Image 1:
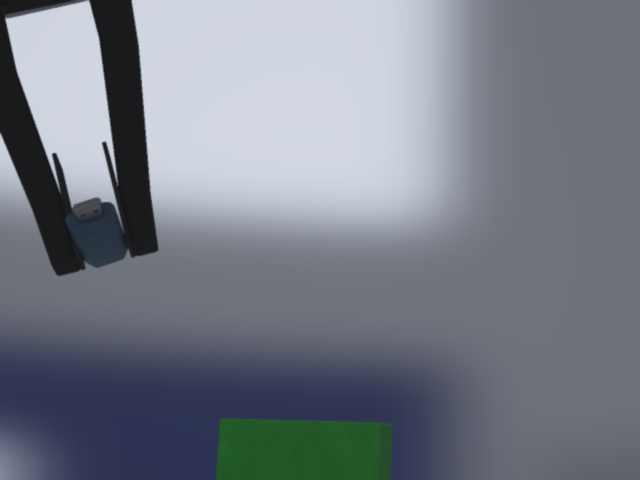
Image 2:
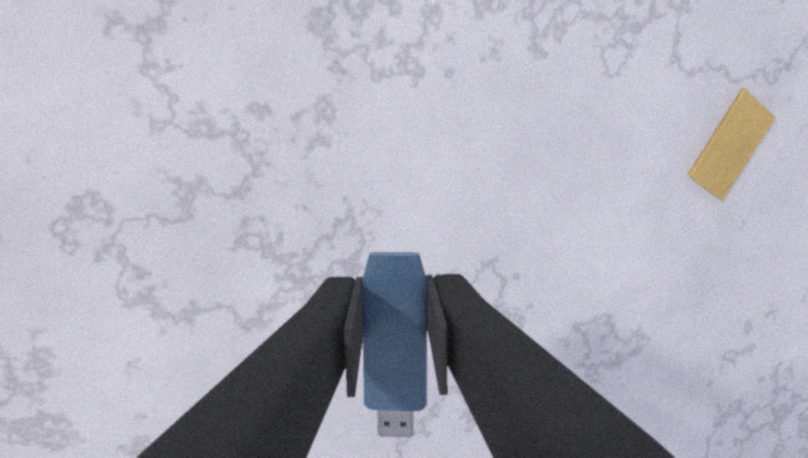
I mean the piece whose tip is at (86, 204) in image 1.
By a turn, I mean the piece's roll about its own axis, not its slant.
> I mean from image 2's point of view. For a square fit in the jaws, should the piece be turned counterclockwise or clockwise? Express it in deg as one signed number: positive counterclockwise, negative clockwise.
+5

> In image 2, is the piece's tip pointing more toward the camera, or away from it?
away
